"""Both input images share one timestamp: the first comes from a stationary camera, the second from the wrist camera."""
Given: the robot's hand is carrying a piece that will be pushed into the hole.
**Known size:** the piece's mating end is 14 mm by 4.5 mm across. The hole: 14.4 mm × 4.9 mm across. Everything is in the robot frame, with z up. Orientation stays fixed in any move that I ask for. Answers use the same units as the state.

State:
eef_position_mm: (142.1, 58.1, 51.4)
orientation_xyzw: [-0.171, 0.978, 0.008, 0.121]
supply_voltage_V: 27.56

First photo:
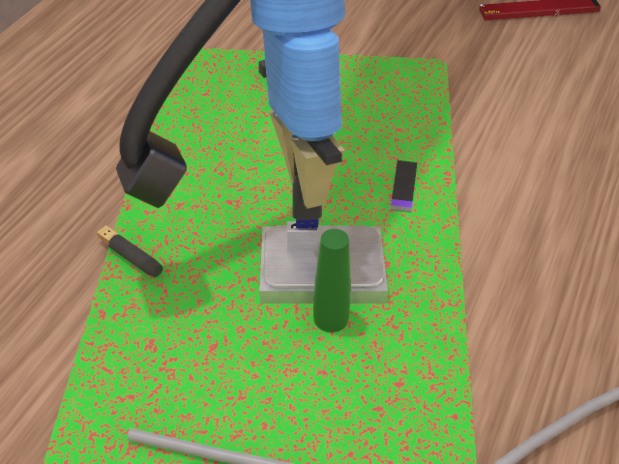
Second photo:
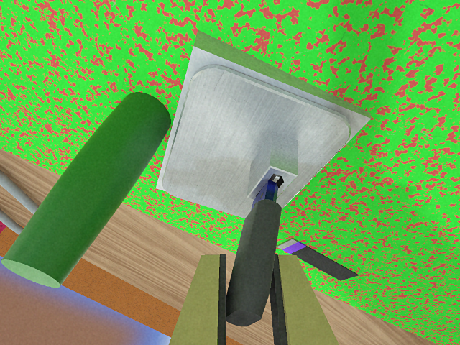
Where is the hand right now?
(142.1, 58.1, 51.4)
